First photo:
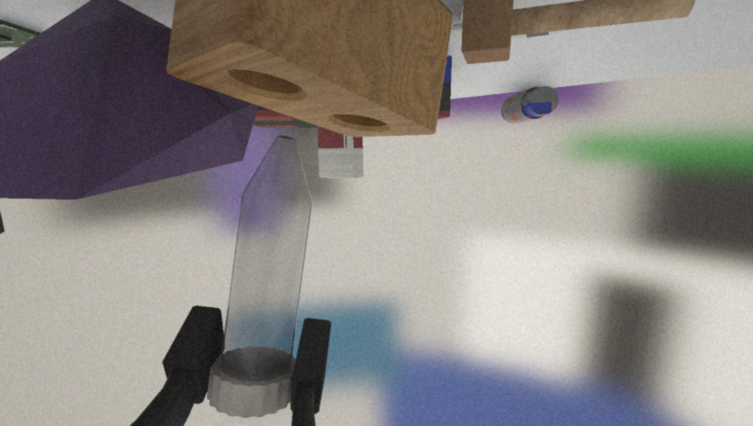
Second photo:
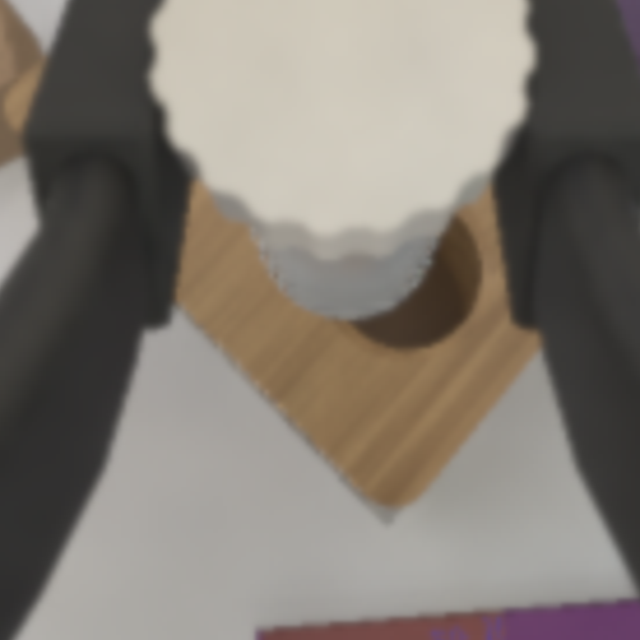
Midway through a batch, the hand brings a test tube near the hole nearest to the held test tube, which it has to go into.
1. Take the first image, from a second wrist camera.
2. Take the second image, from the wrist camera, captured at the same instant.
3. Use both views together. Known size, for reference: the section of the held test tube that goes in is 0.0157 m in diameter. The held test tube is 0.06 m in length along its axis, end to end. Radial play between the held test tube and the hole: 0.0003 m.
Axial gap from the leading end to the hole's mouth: 10.6 mm
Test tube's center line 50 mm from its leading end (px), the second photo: (343, 97)
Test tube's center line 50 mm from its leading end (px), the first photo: (258, 351)
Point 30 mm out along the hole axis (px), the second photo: (423, 203)
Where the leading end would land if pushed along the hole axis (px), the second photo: (347, 272)
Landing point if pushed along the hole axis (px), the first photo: (292, 90)
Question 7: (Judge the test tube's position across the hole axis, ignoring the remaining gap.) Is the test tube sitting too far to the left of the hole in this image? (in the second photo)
Yes
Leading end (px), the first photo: (286, 137)
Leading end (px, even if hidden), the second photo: (347, 253)
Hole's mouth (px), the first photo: (265, 86)
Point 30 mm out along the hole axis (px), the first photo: (247, 217)
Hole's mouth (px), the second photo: (406, 266)
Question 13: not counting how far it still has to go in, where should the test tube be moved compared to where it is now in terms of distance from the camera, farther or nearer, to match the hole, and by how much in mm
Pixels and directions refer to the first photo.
farther, 1.9 mm
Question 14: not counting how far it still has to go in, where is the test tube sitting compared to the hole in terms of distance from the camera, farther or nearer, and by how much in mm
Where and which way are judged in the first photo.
nearer, 1.9 mm
